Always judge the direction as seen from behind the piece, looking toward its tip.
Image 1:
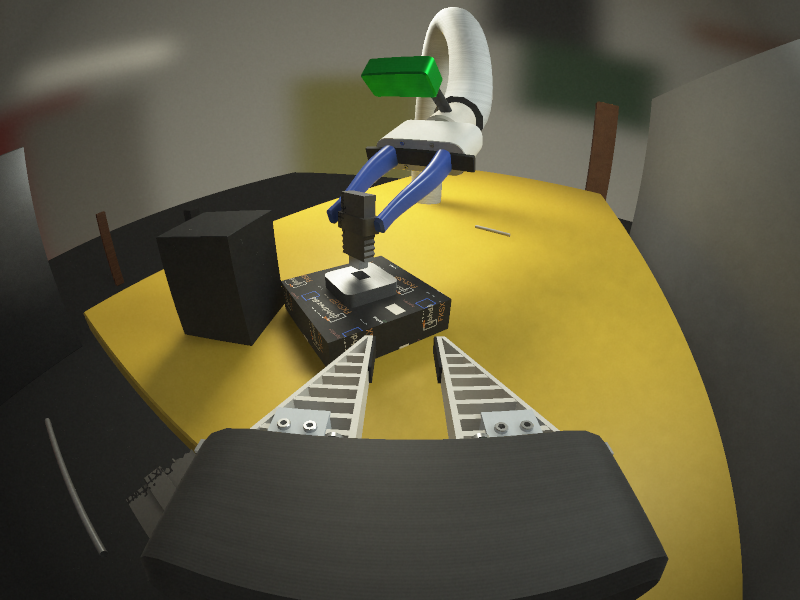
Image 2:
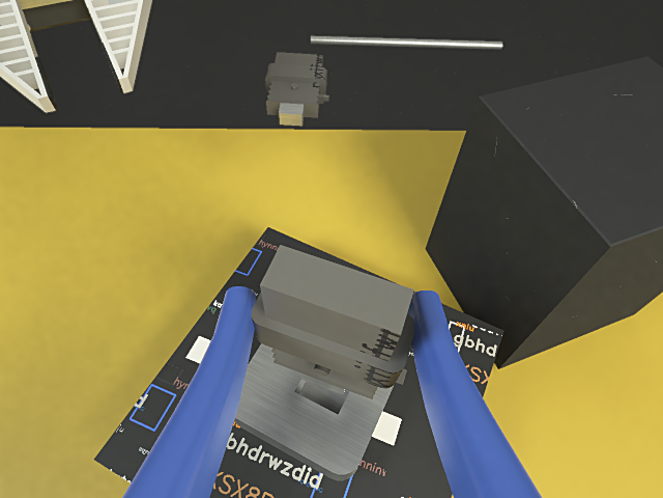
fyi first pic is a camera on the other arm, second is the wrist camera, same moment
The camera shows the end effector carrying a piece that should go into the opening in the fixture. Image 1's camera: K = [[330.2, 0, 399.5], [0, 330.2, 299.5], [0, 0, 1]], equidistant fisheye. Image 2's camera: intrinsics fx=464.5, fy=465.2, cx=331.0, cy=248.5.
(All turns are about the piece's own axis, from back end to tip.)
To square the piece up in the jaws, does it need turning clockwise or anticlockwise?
Anticlockwise

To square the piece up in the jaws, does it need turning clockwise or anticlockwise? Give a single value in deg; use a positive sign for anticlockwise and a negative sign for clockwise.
19.3
